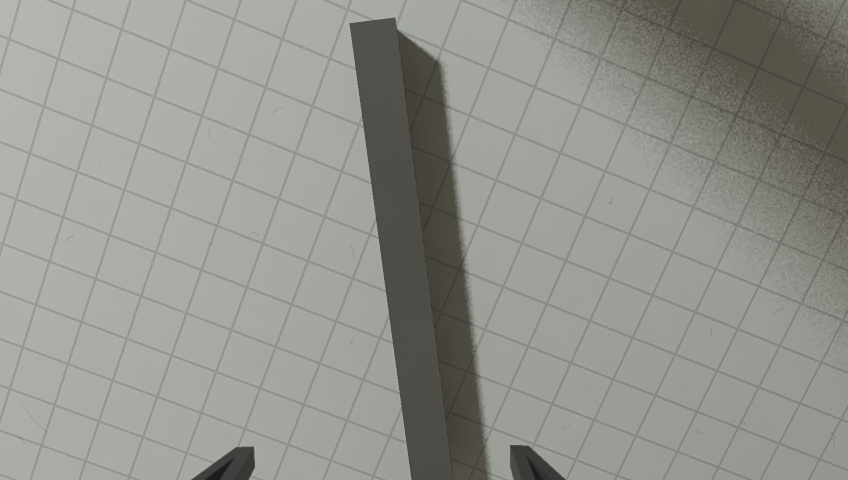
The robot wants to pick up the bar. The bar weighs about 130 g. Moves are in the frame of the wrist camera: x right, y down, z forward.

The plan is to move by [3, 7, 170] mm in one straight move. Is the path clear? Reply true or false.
true

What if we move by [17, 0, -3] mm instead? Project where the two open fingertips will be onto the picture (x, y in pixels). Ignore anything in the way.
[321, 461] and [581, 459]

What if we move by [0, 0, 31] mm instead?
[285, 417] and [494, 416]

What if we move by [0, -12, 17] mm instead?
[273, 387] and [500, 386]

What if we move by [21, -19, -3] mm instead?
[338, 380] and [599, 379]

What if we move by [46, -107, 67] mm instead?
[438, 87] and [611, 86]
